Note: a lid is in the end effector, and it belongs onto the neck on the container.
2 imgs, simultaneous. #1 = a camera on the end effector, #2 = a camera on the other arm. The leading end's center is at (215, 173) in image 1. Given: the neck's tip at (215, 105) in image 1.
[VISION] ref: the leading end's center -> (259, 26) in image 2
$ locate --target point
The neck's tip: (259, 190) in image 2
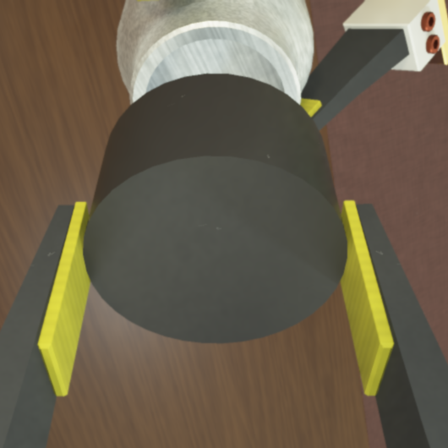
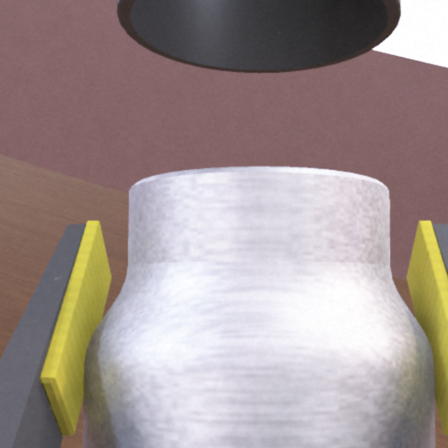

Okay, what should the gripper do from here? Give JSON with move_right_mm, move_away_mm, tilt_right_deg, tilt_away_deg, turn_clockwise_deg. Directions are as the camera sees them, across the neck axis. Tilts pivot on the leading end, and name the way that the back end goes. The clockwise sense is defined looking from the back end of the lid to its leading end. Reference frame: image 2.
{"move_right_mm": 0.0, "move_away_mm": 0.0, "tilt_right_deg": 0, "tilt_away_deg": 0, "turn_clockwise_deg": 0}
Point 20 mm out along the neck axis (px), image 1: (215, 155)
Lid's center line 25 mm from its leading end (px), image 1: (214, 261)
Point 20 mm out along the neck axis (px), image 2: (259, 66)
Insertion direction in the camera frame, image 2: [0.00, 1.00, -0.06]
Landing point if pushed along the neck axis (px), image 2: (259, 190)
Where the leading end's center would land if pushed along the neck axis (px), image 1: (215, 105)
